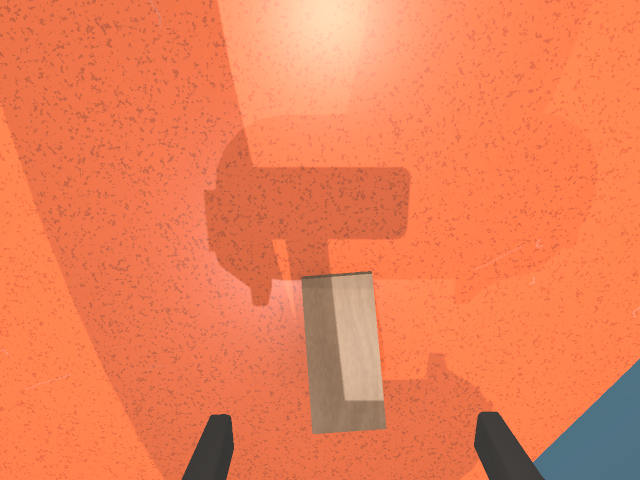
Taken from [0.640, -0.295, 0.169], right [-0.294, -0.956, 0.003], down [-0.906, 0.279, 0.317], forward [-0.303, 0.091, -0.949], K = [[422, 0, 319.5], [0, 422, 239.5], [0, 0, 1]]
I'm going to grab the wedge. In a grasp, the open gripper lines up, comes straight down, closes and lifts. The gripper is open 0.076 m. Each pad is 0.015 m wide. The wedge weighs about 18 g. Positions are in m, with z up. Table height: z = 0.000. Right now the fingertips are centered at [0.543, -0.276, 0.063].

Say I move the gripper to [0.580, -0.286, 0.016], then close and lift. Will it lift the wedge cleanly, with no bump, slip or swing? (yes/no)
no
